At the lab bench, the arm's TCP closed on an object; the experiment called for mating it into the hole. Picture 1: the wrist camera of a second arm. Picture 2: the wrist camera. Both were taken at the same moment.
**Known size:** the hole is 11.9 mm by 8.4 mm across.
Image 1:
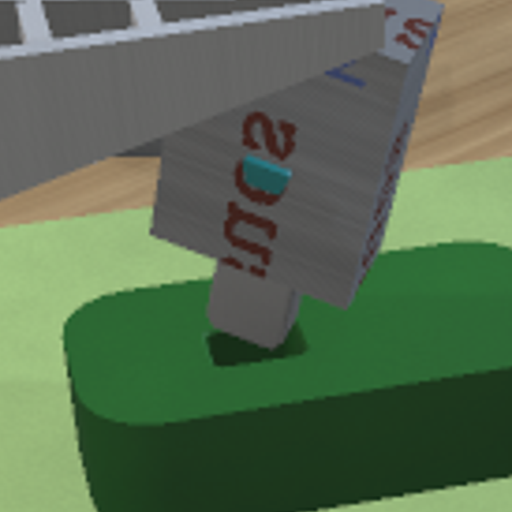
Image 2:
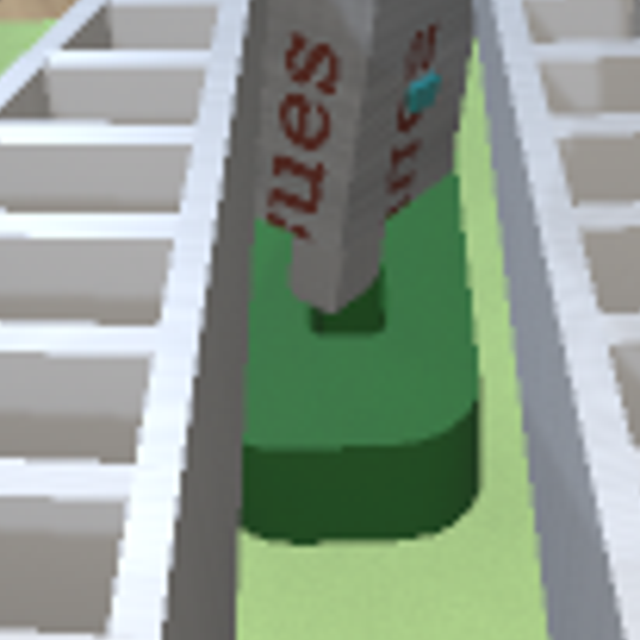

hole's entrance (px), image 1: (254, 341)
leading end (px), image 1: (249, 325)
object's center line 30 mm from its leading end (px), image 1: (289, 136)
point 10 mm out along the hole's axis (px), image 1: (249, 274)
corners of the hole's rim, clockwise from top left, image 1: (203, 331), (292, 318), (306, 352), (215, 366)
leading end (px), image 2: (331, 291)
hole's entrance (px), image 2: (348, 298)
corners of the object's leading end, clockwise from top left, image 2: (292, 296), (330, 268), (370, 285), (333, 314)
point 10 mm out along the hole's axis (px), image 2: (342, 235)
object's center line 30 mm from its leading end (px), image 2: (364, 63)
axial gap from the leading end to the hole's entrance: 1.4 mm
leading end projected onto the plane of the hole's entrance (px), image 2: (332, 299)
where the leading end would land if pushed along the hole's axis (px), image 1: (250, 334)
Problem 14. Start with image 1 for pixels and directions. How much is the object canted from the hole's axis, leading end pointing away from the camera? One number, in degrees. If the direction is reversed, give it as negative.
9
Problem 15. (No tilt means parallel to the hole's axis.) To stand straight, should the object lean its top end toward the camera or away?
away
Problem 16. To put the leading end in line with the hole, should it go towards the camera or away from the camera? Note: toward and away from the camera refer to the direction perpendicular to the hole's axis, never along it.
towards
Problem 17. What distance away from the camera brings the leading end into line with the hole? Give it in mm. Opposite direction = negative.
-1.8
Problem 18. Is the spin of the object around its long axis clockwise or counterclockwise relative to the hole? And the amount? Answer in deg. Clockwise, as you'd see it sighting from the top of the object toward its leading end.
clockwise, 32 degrees
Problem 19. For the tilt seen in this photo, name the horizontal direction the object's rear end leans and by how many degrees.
Right, 12°
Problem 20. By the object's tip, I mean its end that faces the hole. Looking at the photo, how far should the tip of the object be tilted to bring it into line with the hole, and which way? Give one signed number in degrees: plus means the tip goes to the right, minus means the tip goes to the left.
12°
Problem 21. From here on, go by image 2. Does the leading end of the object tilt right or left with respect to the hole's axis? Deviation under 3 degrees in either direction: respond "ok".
left
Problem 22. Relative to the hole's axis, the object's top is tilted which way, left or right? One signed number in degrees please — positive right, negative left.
12
